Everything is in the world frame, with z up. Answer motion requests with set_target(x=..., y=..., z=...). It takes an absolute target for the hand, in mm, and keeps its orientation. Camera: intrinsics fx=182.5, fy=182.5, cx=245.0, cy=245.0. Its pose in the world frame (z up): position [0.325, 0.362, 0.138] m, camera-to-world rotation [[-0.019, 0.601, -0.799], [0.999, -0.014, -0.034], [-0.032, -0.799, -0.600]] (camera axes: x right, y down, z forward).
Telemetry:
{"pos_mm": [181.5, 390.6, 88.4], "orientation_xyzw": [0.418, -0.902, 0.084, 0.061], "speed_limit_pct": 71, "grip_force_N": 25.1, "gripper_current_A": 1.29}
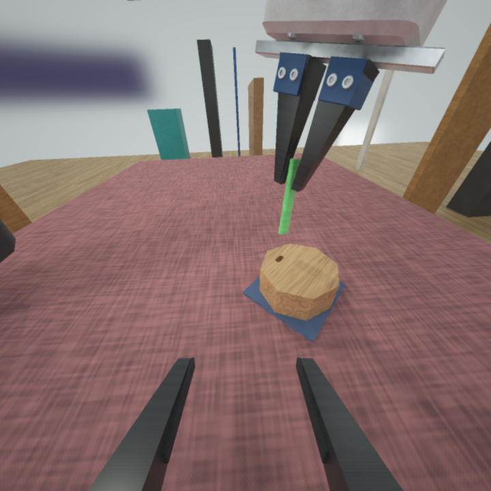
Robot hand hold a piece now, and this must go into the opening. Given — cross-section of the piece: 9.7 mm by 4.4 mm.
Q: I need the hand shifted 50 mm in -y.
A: set_target(x=181.5, y=340.6, z=88.4)

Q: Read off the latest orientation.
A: [0.418, -0.902, 0.084, 0.061]
